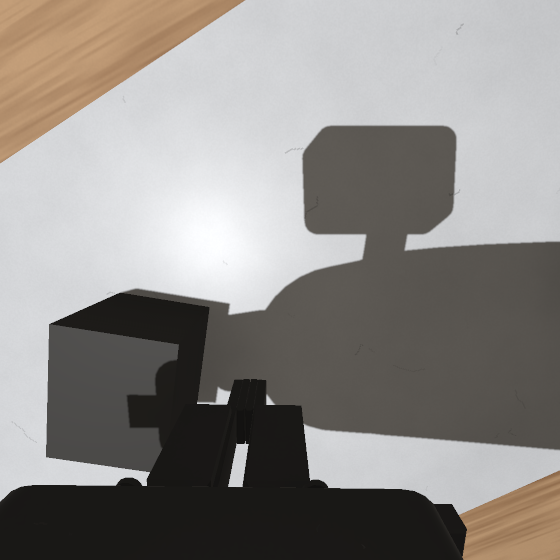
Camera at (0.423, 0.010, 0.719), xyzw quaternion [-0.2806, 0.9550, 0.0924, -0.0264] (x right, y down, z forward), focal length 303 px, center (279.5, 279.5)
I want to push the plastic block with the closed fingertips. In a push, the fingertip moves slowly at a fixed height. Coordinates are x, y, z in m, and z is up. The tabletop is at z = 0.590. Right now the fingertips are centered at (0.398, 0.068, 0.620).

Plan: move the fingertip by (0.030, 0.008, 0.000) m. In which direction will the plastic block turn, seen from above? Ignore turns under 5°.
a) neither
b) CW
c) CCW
c

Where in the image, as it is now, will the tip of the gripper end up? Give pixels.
(166, 370)

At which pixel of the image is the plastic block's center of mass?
(139, 371)

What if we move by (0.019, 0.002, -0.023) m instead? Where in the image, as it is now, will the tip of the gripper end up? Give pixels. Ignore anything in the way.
(215, 347)
